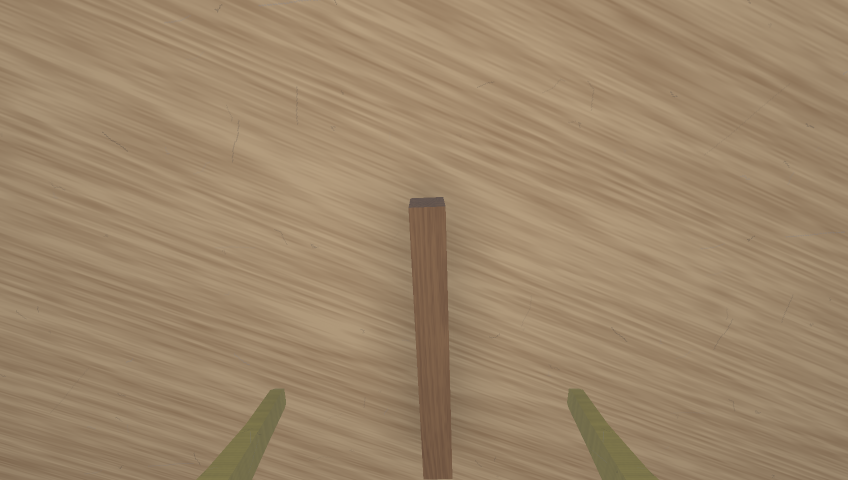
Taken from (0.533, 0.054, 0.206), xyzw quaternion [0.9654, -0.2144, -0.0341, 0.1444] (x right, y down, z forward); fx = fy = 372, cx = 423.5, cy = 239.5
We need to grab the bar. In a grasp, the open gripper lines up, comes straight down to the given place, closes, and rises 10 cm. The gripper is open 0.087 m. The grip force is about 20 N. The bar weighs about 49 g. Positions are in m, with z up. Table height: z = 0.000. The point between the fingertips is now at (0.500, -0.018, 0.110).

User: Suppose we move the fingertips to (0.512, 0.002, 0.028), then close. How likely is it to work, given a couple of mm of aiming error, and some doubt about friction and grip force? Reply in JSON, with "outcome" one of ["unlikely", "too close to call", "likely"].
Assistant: {"outcome": "unlikely"}

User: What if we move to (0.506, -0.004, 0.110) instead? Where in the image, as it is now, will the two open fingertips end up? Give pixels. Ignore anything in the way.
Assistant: (277, 351) and (572, 351)

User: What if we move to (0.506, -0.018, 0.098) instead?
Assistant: (315, 363) and (572, 362)

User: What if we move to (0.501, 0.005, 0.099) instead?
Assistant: (264, 315) and (534, 315)

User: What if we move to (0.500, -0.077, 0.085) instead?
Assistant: (381, 461) and (591, 461)
